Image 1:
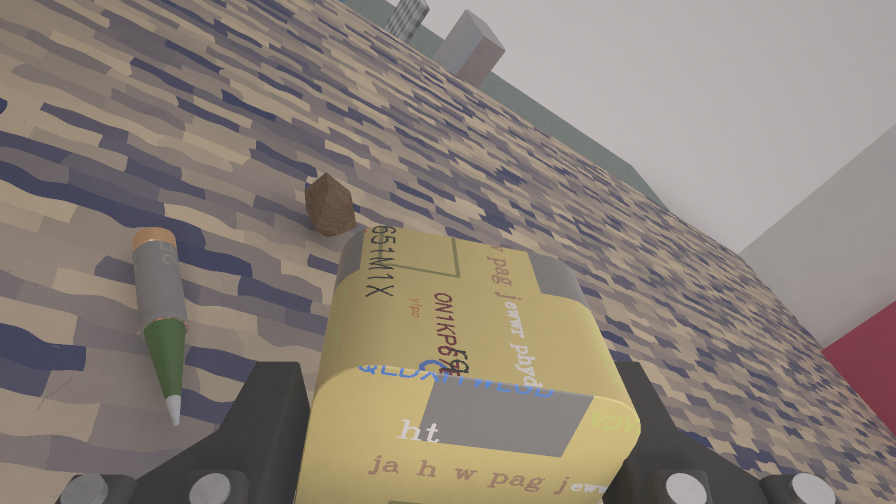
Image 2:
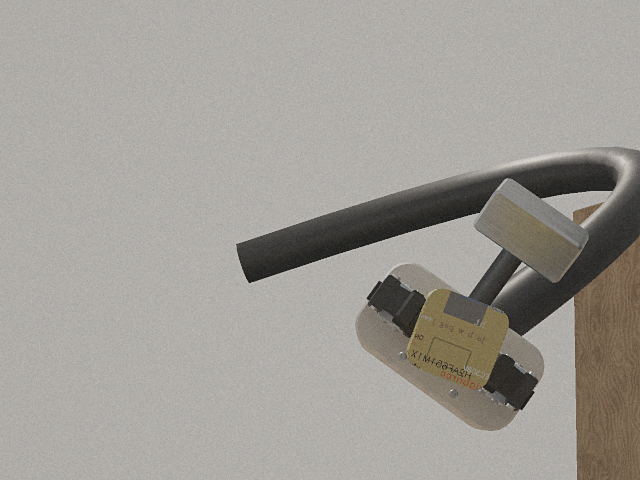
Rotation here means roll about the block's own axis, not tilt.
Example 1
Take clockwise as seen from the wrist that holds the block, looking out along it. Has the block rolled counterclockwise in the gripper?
no
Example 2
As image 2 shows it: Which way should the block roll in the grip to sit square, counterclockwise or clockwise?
clockwise
